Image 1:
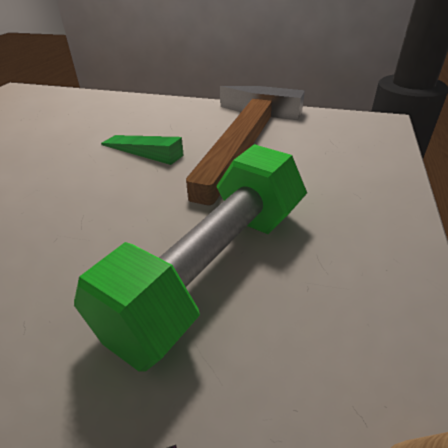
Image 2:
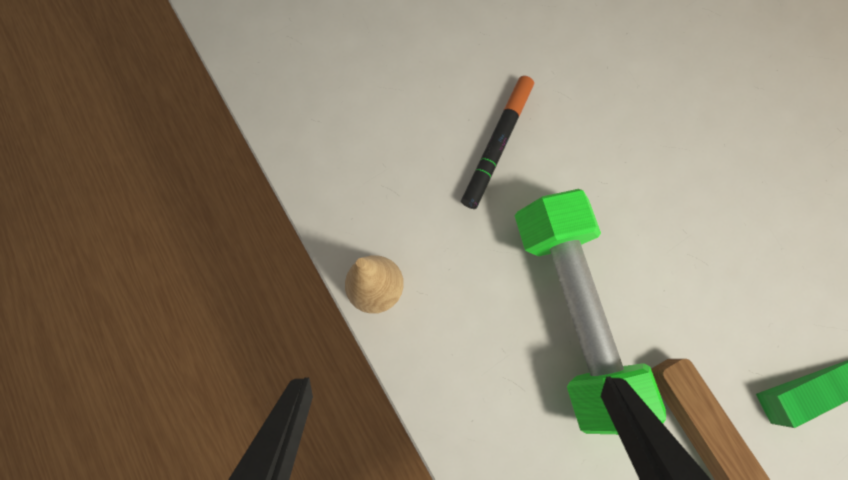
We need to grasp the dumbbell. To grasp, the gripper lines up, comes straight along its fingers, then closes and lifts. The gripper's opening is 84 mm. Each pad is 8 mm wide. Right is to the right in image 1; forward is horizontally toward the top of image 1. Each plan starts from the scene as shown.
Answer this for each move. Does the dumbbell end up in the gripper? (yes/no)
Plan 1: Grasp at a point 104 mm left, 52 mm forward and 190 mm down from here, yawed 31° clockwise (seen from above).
no
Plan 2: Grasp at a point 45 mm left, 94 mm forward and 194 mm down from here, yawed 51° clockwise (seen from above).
no
